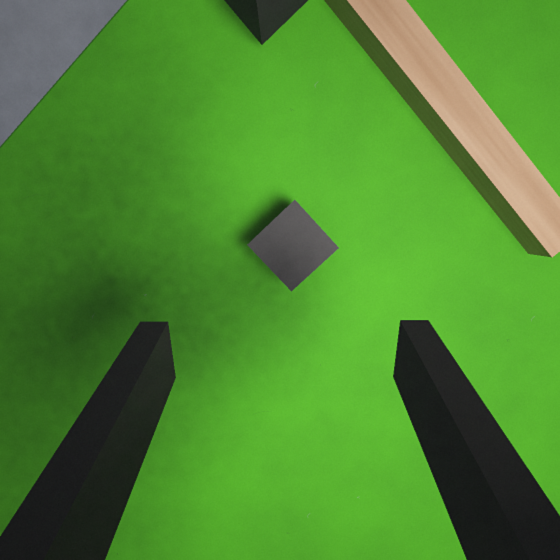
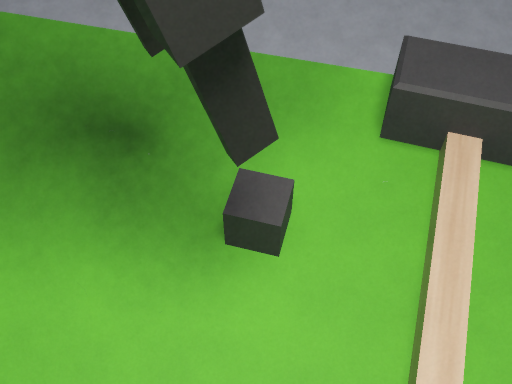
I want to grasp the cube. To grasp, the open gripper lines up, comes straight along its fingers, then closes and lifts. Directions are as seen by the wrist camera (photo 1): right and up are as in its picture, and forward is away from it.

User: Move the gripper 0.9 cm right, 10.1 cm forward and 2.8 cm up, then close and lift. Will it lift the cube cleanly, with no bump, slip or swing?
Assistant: No.

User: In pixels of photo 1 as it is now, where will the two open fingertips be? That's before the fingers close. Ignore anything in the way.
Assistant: (236, 267) and (358, 267)
